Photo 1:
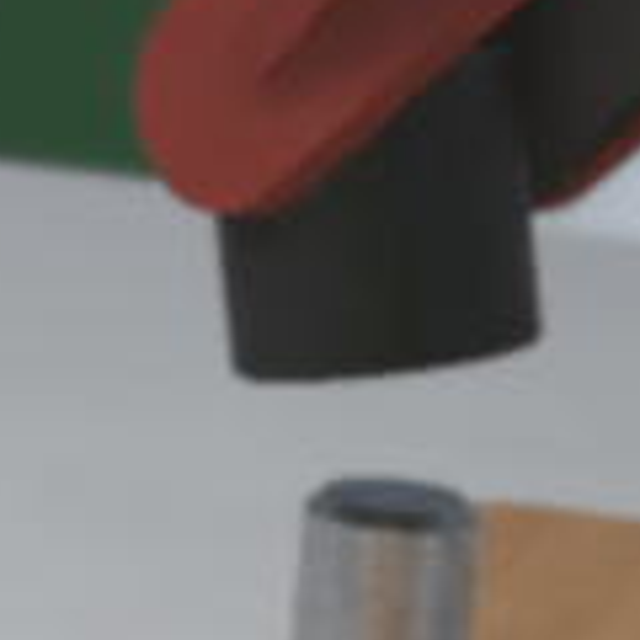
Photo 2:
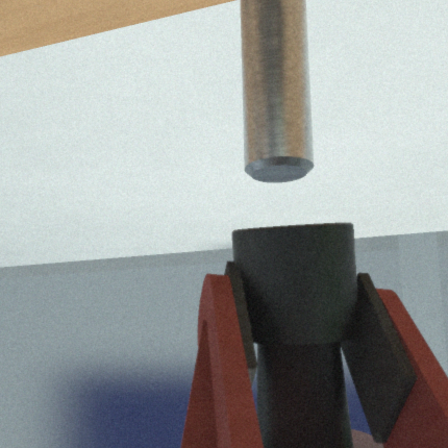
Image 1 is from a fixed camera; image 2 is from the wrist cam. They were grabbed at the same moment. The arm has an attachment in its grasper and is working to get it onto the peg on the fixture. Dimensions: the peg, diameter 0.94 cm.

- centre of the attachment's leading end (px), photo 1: (387, 358)
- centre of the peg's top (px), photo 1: (394, 493)
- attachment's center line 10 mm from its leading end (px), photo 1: (366, 160)
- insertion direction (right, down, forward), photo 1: [-0.07, 0.94, 0.34]
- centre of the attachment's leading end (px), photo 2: (291, 226)
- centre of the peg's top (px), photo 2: (279, 174)
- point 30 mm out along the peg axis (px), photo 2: (287, 401)
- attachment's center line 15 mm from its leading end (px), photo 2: (297, 338)
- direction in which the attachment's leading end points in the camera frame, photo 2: [-0.06, -1.00, -0.01]
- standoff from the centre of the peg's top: 7 mm
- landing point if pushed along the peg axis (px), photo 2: (289, 175)
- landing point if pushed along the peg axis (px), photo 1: (374, 496)
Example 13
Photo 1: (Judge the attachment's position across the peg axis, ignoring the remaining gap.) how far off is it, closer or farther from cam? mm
closer, 1 mm
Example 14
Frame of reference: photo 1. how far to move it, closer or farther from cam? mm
farther, 1 mm
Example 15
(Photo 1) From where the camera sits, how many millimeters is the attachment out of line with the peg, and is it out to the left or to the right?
1 mm, to the left
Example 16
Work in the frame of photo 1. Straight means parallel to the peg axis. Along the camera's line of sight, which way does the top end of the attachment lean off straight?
Away from the camera
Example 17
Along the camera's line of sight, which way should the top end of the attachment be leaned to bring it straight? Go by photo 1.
Toward the camera
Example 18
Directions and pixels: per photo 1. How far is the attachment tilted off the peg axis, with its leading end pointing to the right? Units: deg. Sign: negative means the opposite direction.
11
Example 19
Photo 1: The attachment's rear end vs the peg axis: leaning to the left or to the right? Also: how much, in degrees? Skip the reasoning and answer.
11° left
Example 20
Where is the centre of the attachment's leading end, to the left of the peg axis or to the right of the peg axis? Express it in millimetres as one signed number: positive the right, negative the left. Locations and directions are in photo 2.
1
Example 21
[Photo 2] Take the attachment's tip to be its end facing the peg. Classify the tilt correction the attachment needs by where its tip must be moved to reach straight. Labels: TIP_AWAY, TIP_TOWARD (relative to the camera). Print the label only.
TIP_AWAY
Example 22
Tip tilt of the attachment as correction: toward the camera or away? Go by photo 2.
As correction, the tip should be tilted 12° away from the camera.
